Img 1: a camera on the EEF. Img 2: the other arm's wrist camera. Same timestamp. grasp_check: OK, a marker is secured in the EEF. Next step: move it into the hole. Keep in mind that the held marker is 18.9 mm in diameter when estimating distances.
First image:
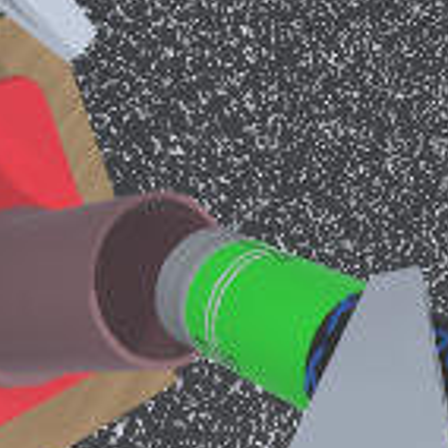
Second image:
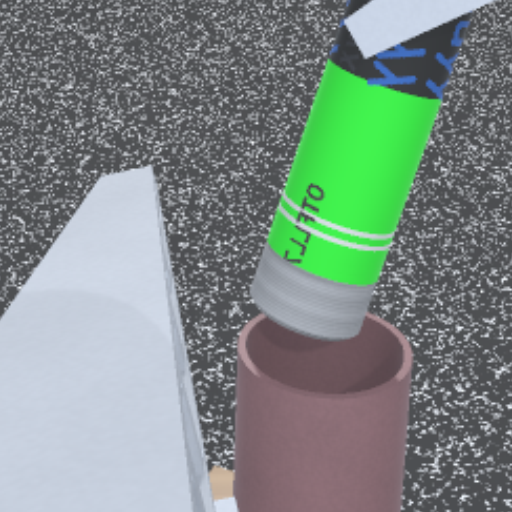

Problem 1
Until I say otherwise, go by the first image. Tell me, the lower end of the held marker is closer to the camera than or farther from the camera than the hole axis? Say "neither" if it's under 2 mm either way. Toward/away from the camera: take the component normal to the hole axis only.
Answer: Farther

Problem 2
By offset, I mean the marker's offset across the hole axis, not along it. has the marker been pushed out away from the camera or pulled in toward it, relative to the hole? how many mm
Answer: pushed out away from the camera, 5.9 mm

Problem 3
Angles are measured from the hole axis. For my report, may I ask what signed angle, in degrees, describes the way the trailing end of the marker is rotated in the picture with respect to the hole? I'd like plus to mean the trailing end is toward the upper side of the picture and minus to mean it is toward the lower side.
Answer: -17°

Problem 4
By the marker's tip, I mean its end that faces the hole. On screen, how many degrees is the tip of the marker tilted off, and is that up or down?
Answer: 17°, up

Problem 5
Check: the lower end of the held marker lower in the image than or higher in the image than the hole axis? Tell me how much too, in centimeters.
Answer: Lower, 0.17 cm

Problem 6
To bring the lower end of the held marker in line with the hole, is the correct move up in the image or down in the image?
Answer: Up

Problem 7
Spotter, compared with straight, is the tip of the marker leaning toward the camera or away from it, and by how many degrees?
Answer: Away from the camera, 7°

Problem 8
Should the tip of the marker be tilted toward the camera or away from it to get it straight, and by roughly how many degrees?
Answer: Toward the camera, 7°

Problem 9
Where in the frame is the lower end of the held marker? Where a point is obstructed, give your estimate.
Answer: (205, 284)

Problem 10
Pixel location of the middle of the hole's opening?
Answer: (164, 278)

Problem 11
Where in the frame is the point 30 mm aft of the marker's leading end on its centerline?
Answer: (313, 335)

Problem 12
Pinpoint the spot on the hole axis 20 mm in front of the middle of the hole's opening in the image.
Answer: (244, 269)

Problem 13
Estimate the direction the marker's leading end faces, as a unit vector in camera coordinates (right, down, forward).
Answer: [-0.64, -0.07, 0.77]

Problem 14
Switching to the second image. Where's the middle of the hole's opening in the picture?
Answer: (324, 347)

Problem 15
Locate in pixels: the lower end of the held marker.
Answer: (302, 314)

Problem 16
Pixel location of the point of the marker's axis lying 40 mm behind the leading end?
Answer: (382, 86)

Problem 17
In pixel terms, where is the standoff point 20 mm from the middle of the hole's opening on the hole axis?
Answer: (330, 234)

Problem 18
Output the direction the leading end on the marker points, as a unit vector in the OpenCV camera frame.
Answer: [-0.30, 0.94, 0.16]

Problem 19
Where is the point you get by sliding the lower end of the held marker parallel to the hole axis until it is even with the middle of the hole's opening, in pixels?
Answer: (302, 329)

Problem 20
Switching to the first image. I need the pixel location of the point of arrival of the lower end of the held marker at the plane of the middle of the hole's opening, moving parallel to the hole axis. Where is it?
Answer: (195, 286)

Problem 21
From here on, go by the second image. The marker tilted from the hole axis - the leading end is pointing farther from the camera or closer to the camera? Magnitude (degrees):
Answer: Closer, 9°

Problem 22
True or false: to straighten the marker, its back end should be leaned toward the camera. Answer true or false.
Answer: true

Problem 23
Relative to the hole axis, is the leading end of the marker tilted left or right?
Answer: Left

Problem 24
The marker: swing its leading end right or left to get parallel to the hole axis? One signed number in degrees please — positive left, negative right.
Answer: -16
